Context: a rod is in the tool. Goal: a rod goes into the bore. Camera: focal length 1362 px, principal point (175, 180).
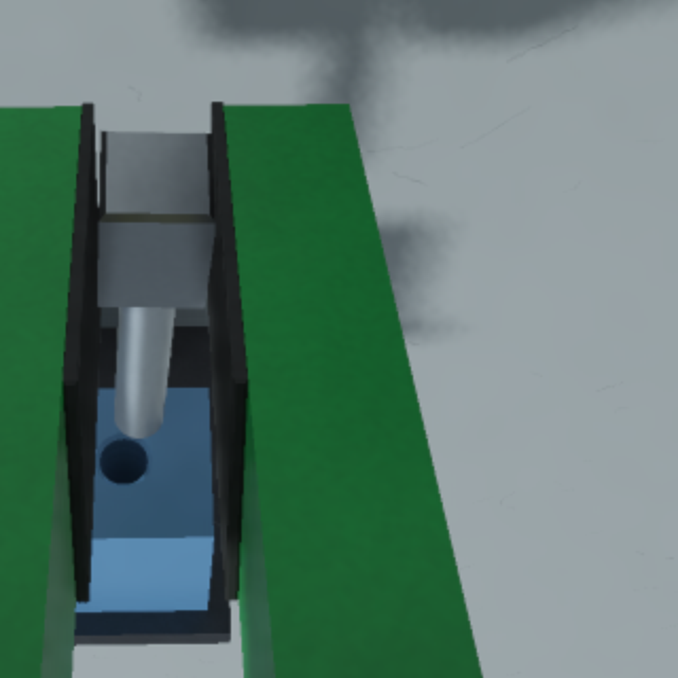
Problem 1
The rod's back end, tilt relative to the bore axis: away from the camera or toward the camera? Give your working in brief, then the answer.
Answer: If it were straight, the rod would be seen about 25° from end-on
It's seen about 28° from end-on
Its back end leans 28 - 25 = 3° away from the camera, so its leading end points toward the camera
Answer: away
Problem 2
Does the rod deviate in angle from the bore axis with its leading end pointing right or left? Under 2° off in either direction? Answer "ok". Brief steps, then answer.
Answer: Leading end at (138, 415)
30 mm back along its center line: (151, 243)
If it were straight, that would be at (133, 259)
The difference has a component of 19.1 px right
At about 12.28 px/mm, that's 19.1 / 12.28 = 1.6 mm
Its back end leans asin(1.6 / 30) = 3° that way, so its leading end points left
Answer: left
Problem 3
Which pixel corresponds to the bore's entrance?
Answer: (123, 459)
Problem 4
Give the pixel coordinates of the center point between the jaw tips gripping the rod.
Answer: (153, 207)
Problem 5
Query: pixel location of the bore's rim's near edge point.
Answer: (124, 482)
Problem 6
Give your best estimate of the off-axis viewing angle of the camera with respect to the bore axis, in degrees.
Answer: 23
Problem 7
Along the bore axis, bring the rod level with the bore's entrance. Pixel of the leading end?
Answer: (140, 459)
